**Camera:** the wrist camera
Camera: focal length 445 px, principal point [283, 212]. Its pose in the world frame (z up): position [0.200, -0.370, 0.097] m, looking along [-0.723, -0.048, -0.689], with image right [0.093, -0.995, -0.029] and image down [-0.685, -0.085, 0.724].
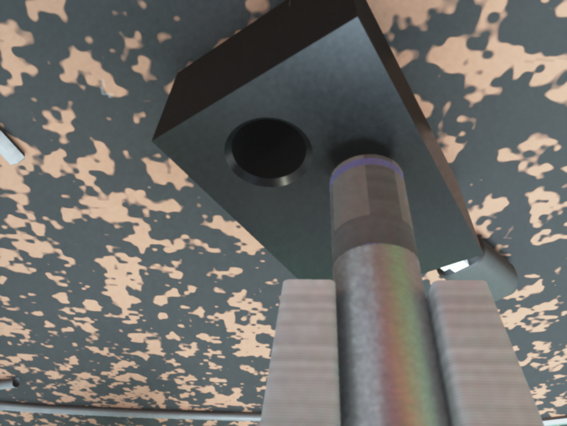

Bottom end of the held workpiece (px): [365, 179]
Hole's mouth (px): [268, 154]
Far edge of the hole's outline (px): [272, 182]
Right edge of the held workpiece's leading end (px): [402, 178]
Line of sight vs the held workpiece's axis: 46 degrees
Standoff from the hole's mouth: 4.9 mm
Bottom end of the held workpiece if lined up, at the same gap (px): [267, 170]
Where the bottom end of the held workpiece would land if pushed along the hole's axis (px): [363, 163]

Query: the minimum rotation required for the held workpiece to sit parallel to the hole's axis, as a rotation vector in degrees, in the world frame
[0, 4, 0]

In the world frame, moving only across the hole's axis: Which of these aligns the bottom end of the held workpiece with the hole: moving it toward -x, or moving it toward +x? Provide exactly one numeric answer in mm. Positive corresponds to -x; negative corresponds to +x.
0.0

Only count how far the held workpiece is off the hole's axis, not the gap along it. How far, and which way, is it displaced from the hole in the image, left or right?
19.2 mm right

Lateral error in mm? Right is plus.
19.2 mm

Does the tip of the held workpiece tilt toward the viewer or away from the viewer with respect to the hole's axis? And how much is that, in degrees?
Toward, 4 degrees

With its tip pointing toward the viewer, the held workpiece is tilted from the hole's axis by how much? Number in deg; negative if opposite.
4

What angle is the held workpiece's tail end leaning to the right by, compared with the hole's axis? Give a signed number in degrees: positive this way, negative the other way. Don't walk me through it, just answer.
-1

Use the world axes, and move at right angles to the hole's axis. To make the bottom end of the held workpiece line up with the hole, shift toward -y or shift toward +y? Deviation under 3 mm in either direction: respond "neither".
+y

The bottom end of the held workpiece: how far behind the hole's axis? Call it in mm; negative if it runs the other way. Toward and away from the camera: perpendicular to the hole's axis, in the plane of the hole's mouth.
3.4

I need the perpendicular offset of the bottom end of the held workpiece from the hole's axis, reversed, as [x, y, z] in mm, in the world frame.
[0.0, 19.5, 0.0]
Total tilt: 4 degrees
